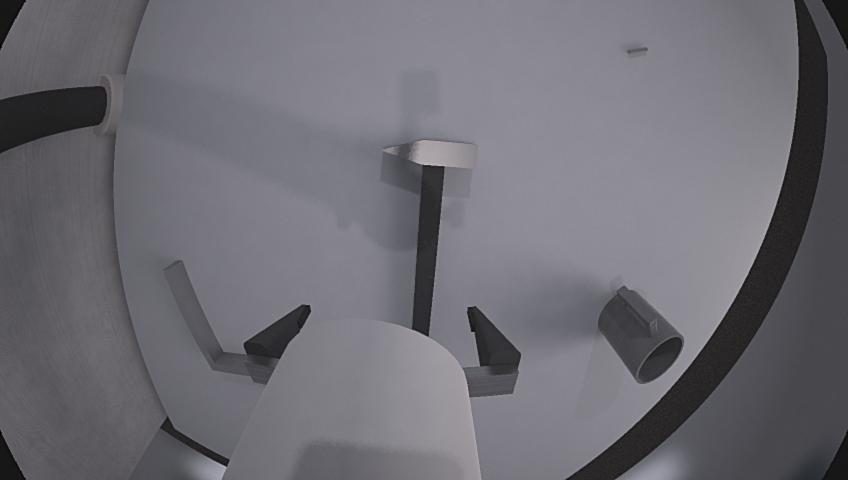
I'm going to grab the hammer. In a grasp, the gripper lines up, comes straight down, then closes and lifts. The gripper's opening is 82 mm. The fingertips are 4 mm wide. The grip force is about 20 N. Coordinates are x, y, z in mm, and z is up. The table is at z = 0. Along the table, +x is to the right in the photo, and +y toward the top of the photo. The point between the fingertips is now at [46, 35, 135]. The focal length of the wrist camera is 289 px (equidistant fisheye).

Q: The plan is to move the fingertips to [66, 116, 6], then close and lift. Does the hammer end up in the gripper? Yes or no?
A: No

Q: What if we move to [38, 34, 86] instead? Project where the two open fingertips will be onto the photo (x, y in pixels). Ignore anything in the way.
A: [324, 268] and [445, 268]

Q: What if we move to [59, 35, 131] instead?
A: [336, 305] and [490, 304]

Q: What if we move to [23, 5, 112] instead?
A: [300, 323] and [423, 327]

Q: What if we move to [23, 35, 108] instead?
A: [292, 281] and [423, 284]
